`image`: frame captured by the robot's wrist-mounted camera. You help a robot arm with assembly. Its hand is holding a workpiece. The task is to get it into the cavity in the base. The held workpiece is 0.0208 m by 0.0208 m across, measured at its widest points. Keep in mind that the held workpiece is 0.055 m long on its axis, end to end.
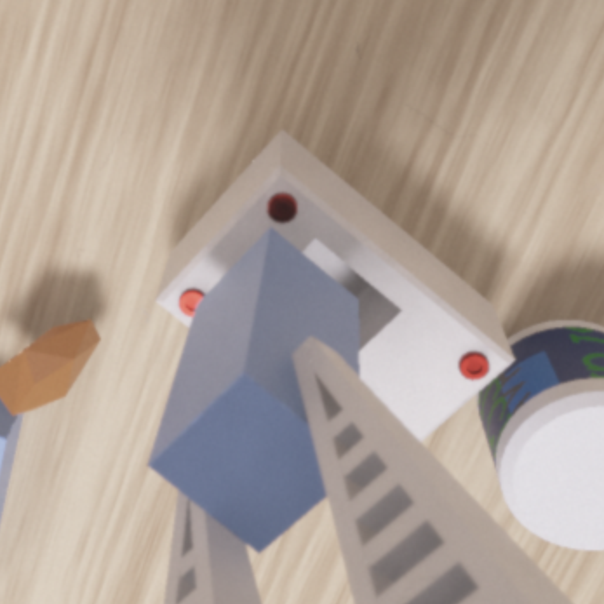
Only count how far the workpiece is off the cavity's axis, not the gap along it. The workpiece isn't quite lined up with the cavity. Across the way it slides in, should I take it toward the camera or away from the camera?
away
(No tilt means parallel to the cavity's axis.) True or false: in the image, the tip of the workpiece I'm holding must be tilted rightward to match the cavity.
False
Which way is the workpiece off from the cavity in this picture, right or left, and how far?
Left, 8 mm
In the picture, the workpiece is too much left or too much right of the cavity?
Too much left
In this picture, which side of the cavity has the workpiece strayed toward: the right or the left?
It has strayed toward the left.
